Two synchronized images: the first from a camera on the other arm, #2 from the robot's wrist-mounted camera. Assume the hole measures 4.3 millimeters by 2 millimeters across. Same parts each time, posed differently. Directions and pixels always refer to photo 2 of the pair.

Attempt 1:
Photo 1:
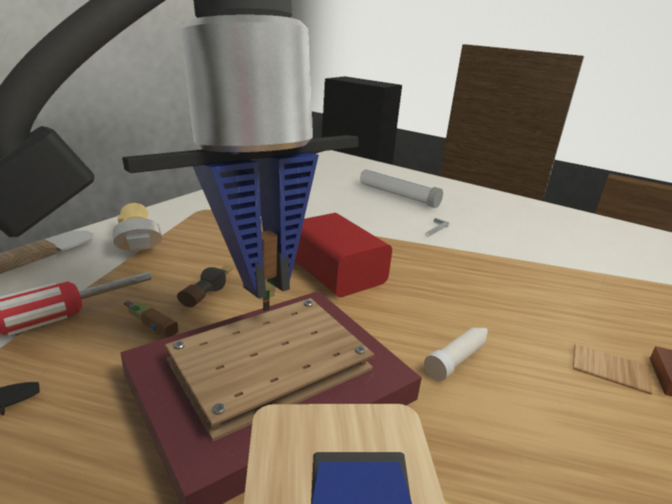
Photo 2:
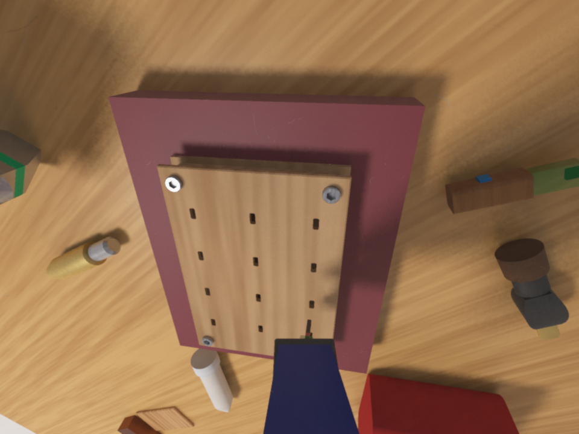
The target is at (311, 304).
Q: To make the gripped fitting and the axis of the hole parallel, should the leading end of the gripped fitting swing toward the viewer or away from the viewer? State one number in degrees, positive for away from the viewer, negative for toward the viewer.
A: 0

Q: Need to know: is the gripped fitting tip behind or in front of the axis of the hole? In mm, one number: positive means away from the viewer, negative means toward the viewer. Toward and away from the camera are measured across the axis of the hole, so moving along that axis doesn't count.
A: 0.0

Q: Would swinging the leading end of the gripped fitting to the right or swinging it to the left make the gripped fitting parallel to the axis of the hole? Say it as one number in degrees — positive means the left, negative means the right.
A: 0

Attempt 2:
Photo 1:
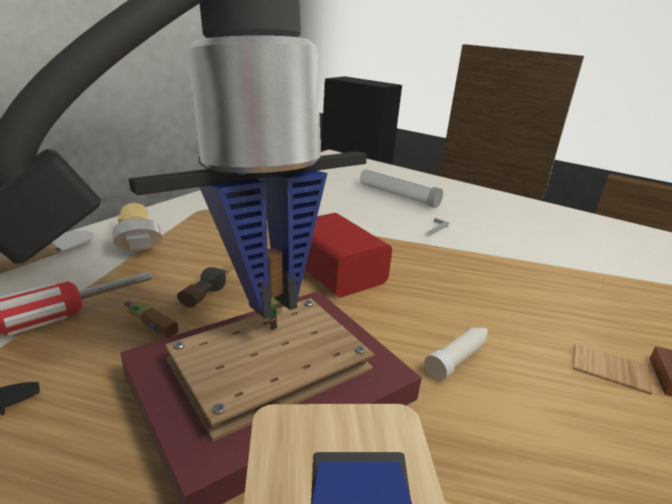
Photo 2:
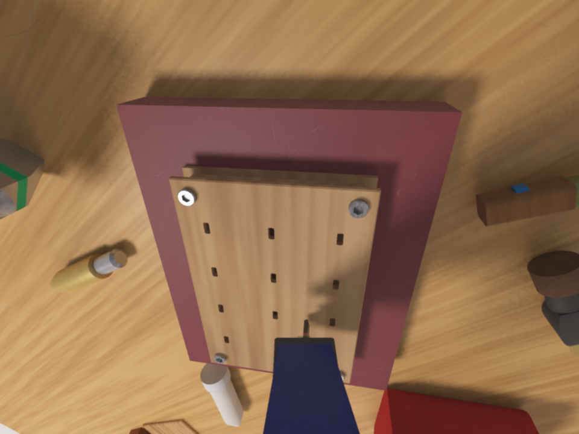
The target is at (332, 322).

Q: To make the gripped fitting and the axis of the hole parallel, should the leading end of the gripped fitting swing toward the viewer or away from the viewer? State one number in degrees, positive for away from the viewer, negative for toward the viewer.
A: -1

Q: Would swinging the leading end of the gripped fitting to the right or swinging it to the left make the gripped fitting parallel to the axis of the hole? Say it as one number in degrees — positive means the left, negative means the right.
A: -4

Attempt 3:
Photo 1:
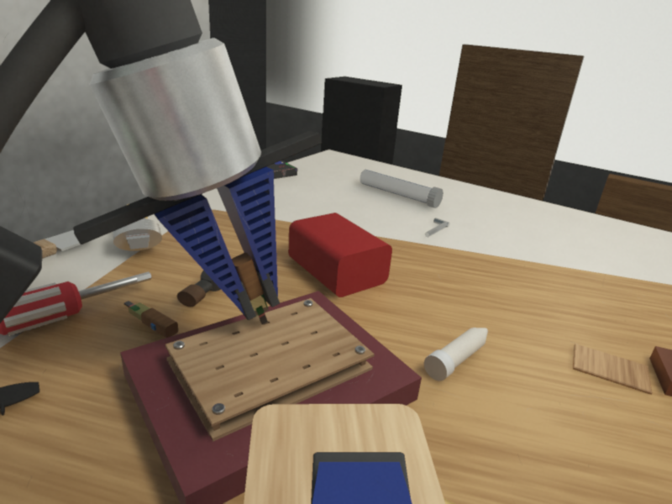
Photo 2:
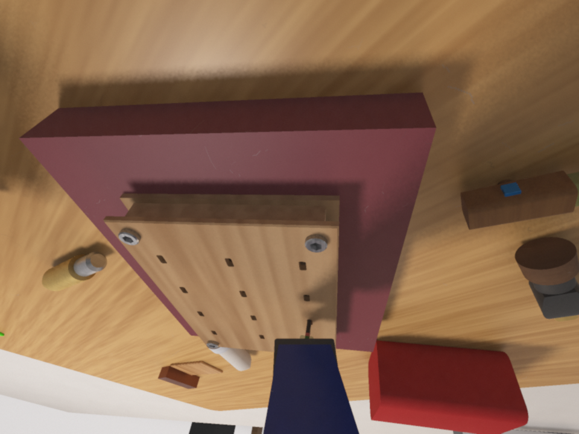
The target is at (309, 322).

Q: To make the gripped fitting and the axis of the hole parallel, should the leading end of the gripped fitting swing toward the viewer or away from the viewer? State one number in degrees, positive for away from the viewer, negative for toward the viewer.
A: -17

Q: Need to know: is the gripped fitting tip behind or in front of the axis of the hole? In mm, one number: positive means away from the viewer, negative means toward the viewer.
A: -1.1

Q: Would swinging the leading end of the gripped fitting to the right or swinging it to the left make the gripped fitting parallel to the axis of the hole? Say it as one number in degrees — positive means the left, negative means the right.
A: +2

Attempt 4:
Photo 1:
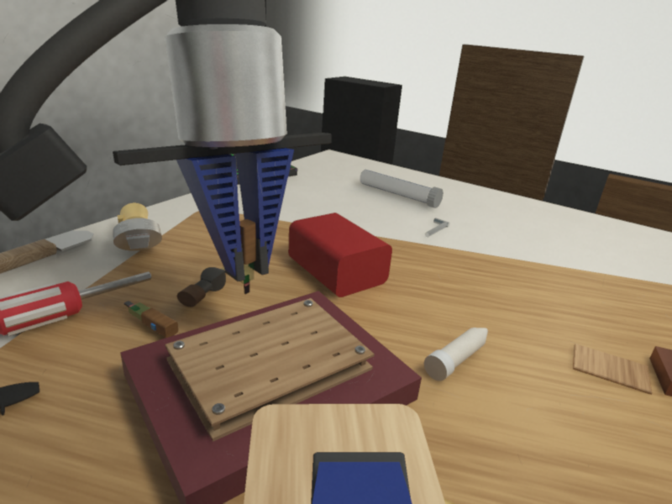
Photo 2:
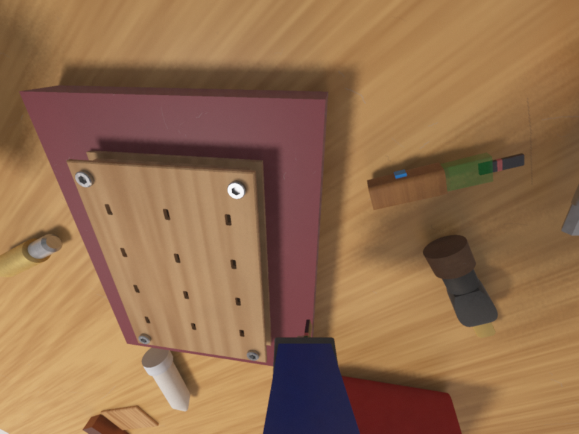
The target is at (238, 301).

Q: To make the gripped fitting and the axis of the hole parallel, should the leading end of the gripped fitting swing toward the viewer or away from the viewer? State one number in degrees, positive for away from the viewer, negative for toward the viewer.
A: 0

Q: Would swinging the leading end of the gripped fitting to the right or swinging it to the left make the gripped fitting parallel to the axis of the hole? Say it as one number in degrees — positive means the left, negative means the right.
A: 0
